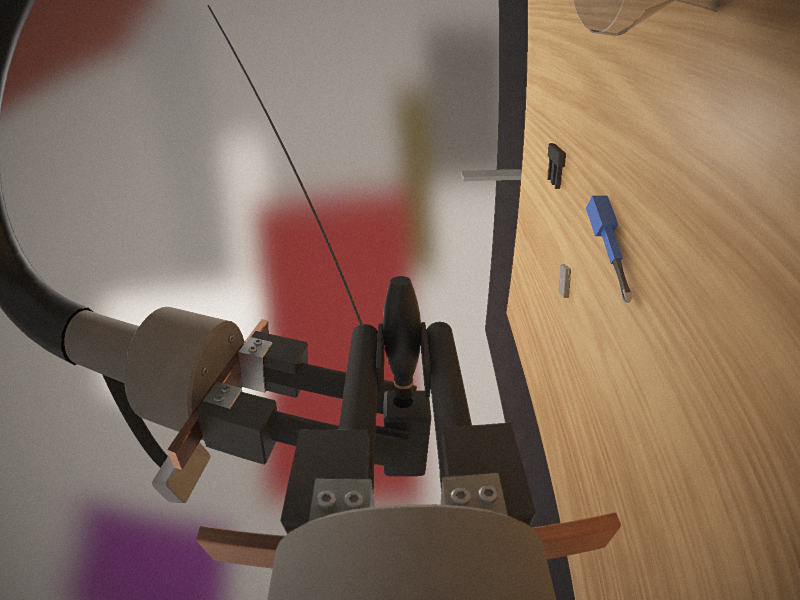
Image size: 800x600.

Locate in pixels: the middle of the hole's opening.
(403, 401)
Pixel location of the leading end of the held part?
(404, 393)
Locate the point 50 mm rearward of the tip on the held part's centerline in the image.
(401, 316)
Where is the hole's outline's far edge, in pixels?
(403, 394)
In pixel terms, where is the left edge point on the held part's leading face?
(395, 393)
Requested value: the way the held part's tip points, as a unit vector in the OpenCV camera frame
[0.03, 0.87, 0.49]
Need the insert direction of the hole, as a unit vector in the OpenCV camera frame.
[-0.02, 0.87, 0.49]
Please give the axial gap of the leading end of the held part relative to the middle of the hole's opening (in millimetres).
4 mm
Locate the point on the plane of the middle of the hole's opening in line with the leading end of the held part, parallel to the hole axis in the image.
(403, 399)
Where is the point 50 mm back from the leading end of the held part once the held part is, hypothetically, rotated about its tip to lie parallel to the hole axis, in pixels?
(407, 316)
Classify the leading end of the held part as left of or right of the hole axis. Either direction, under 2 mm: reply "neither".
neither
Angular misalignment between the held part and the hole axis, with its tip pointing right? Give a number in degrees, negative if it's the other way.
3
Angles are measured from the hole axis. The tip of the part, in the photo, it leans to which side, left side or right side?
right
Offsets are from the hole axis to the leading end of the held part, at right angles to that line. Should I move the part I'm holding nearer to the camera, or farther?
I should move it nearer.
